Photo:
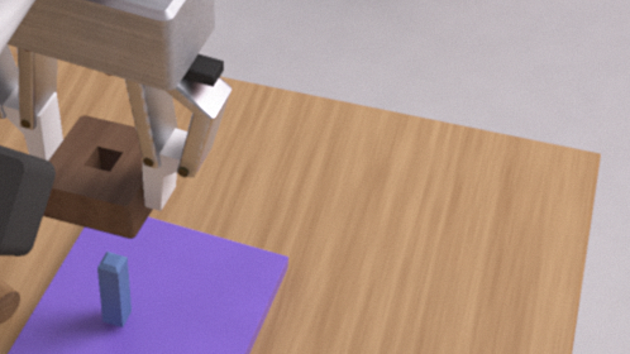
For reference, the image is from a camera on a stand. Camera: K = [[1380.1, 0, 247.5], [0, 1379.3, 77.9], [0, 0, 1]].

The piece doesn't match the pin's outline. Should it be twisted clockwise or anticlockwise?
anticlockwise
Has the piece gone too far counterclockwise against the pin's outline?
No
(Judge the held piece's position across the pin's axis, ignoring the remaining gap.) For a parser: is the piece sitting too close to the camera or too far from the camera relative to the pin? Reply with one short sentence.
It is too close to the camera.
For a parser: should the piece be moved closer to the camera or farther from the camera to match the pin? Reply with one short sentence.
It should be moved farther from the camera.
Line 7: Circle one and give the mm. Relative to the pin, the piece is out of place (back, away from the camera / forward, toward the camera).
Forward, toward the camera, 2.3 mm
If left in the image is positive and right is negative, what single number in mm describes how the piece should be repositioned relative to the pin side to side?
+1.8 mm
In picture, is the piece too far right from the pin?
Yes
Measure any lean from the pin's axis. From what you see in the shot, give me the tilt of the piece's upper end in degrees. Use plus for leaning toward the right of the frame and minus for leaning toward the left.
-4°
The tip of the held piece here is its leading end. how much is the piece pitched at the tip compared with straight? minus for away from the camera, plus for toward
+3°
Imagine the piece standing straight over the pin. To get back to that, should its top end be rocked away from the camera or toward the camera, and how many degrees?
Toward the camera, 3 degrees.
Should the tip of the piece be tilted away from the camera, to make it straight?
Yes
